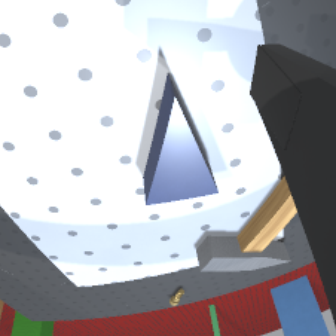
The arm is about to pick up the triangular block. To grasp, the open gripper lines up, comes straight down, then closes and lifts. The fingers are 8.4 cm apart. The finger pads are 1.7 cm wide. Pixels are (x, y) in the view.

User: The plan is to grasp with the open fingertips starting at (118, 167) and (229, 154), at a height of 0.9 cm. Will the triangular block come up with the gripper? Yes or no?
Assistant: Yes
